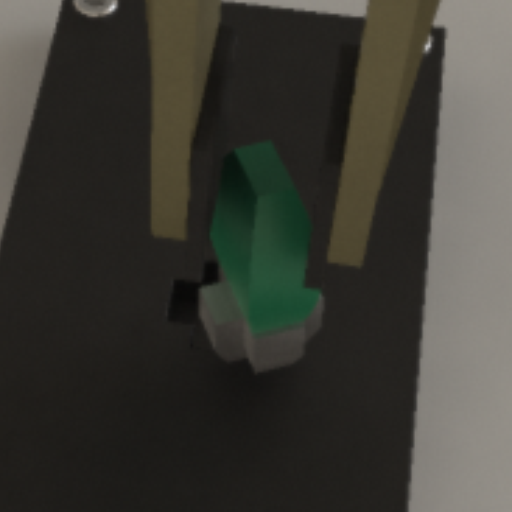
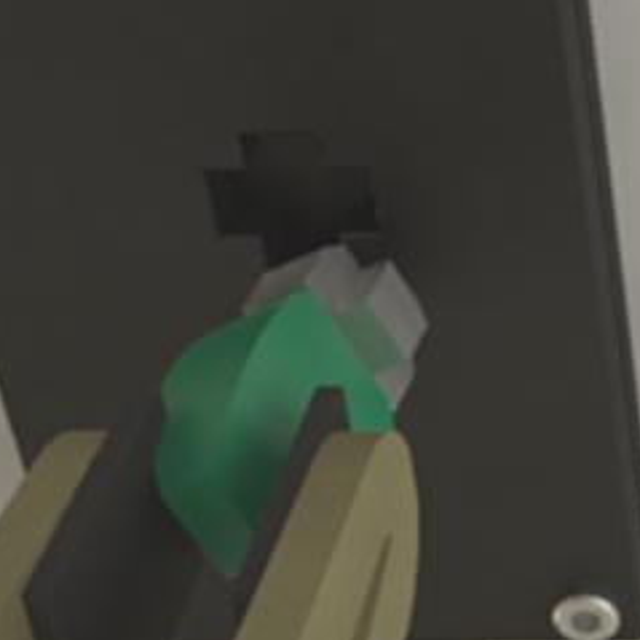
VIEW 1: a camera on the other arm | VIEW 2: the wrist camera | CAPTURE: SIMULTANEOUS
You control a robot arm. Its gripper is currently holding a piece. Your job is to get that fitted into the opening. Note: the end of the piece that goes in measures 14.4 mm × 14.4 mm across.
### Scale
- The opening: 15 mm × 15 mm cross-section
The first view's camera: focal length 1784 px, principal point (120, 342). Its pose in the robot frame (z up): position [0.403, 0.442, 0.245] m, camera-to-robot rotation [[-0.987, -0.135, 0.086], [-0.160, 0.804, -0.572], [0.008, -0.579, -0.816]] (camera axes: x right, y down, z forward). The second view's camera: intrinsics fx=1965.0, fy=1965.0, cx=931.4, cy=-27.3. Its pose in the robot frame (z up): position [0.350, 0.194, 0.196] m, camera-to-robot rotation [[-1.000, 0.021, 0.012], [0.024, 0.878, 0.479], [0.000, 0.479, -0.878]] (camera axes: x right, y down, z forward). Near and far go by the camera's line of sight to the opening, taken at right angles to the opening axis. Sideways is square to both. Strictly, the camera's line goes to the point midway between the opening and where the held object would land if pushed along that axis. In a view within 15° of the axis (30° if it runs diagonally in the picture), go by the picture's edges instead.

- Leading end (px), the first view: (260, 338)
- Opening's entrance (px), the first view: (224, 305)
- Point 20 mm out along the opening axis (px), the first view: (233, 212)
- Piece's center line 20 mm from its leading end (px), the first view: (262, 232)
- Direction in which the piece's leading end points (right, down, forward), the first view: [0.04, 0.65, 0.76]
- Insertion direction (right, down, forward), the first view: [-0.01, 0.58, 0.82]
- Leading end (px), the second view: (353, 301)
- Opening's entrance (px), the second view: (291, 203)
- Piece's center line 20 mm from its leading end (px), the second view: (271, 438)
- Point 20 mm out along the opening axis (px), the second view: (221, 345)
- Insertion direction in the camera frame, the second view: [0.00, -0.48, 0.88]
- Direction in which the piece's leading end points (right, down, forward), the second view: [0.07, -0.40, 0.91]
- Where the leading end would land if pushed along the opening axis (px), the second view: (365, 271)
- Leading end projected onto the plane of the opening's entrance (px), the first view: (257, 357)
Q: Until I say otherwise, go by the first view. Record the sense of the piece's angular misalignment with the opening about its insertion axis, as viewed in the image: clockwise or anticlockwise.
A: anticlockwise
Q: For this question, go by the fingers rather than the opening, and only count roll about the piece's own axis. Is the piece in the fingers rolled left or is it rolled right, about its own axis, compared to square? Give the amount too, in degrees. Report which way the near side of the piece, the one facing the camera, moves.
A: 27 deg right
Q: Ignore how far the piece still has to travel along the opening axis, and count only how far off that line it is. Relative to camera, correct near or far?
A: Far
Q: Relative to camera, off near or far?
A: Near
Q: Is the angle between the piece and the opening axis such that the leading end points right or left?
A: Right
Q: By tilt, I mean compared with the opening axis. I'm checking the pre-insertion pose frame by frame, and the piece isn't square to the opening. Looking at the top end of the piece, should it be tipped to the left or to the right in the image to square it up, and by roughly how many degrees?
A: To the right, about 4°
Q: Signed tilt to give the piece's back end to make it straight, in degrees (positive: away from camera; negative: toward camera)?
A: -5°
